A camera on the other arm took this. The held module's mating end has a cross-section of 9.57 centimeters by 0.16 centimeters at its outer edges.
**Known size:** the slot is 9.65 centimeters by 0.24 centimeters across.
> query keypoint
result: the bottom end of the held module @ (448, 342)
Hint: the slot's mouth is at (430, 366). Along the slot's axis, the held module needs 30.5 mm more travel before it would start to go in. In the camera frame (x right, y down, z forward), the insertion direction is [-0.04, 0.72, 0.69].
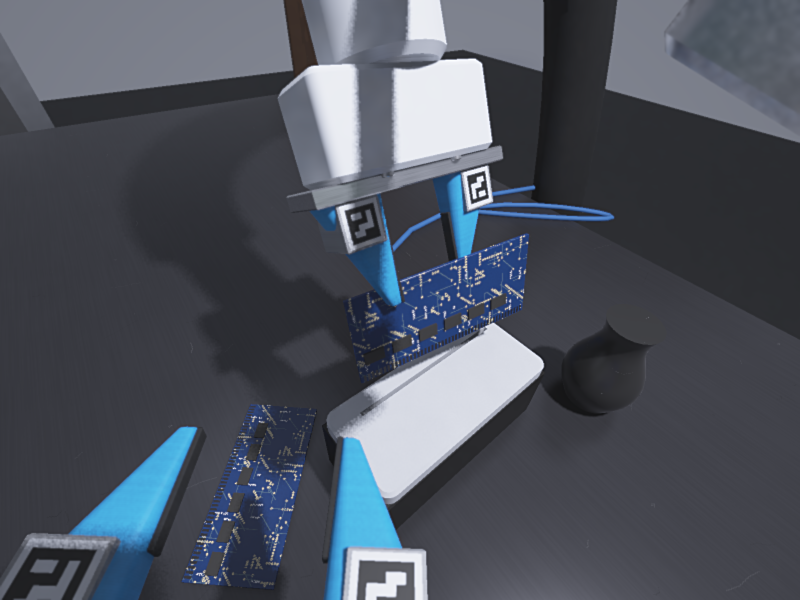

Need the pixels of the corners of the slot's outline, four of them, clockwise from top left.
(362, 411), (483, 327), (485, 330), (365, 414)
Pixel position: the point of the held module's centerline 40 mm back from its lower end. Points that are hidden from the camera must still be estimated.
(445, 272)
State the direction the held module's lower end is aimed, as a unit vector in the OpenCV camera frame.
[0.10, 0.83, 0.54]
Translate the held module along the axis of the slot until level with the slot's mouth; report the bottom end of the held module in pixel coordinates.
(441, 378)
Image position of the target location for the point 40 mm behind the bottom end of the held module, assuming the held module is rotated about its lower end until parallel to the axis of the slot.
(460, 281)
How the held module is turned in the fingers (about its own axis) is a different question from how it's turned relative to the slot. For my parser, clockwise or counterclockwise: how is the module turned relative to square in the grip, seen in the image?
clockwise
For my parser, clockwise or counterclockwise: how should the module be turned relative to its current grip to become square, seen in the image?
counterclockwise
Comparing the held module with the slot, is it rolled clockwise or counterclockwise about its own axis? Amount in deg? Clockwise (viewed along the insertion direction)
Clockwise, 10°
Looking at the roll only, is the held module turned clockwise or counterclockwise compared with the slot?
Clockwise
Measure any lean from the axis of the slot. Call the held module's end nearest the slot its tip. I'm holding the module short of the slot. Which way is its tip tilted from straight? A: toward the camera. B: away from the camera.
A
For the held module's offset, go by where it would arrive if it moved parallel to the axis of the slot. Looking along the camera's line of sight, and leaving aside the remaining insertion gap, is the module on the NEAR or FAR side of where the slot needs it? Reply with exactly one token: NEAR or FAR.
NEAR
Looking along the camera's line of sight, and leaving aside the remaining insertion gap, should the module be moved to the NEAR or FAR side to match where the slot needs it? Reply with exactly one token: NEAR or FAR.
FAR
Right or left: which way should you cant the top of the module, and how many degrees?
Right, 10 degrees
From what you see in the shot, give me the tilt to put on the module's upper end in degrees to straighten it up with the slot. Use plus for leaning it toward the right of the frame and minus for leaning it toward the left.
10°
